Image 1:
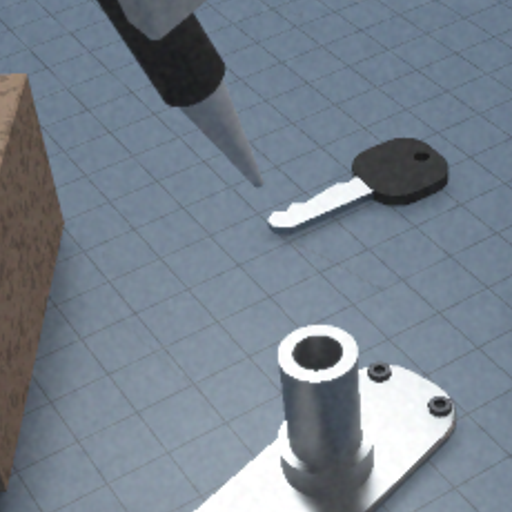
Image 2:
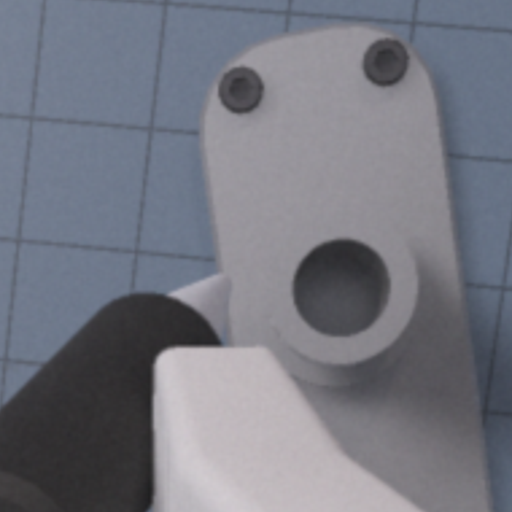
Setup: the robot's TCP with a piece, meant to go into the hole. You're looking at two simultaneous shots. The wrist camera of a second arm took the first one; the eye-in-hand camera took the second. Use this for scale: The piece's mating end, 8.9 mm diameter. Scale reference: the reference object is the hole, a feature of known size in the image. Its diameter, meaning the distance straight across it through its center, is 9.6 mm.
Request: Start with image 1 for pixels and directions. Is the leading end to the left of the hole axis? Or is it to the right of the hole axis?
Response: Left
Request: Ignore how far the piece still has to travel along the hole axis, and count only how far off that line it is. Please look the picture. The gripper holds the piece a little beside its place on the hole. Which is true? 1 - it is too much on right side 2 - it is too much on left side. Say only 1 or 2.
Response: 2
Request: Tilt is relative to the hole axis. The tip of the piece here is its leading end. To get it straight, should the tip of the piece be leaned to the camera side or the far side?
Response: Lean it 2° to the camera side.
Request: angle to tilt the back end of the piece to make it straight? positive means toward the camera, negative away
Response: -2°
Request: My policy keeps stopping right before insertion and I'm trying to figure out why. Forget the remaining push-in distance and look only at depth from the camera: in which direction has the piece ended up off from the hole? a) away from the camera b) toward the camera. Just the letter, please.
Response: a
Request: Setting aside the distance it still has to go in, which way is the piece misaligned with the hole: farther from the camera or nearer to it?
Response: Farther
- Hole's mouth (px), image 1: (317, 352)
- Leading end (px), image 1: (259, 184)
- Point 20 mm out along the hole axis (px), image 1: (310, 271)
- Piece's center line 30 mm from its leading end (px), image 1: (174, 51)
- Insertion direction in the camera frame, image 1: [0.07, 0.74, 0.67]
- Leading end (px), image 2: (221, 284)
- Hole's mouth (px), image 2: (341, 288)
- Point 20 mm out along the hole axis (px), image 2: (346, 274)
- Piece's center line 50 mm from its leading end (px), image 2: (42, 499)
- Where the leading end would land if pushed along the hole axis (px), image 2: (233, 304)
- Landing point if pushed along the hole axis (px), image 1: (276, 327)
